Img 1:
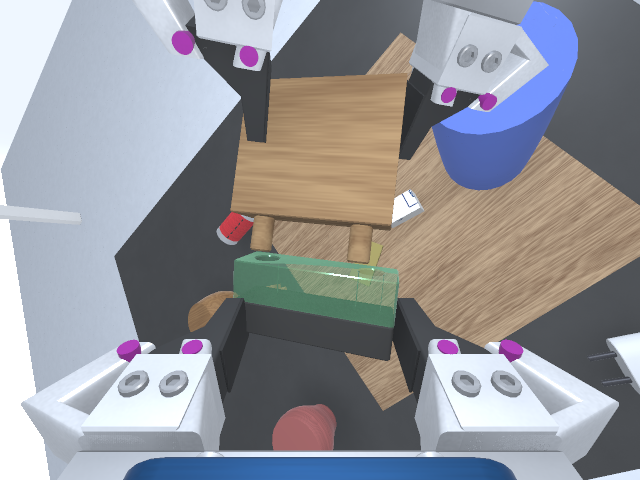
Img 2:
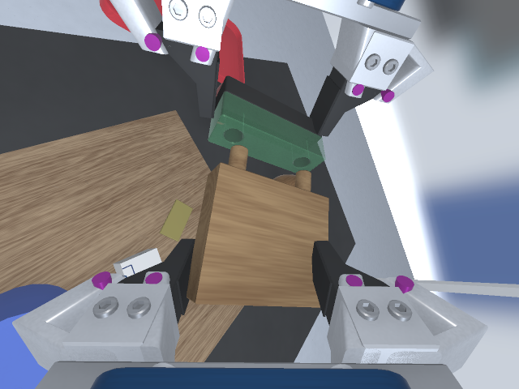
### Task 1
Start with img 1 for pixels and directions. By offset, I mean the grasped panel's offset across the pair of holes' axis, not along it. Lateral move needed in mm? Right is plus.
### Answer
3.6 mm

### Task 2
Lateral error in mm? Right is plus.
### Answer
-3.6 mm

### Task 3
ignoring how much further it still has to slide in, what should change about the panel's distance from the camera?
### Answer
make it closer

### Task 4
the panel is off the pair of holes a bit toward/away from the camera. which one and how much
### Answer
away, 5.4 mm

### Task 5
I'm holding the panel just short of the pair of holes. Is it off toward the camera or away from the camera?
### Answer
It's off away from the camera.

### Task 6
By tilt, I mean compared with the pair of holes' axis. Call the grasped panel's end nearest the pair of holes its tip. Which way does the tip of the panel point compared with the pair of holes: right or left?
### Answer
Left

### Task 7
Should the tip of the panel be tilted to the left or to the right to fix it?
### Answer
The tip should be tilted to the right.

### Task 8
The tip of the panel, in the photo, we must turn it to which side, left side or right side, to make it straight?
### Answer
right

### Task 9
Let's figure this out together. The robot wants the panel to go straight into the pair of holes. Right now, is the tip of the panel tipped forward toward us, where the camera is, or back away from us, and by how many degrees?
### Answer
Forward toward us, 11 degrees.

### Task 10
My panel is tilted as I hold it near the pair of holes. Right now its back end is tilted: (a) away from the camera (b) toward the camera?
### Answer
a

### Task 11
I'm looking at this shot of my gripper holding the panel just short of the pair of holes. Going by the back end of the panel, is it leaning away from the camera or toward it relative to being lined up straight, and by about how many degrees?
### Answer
Away from the camera, 11°
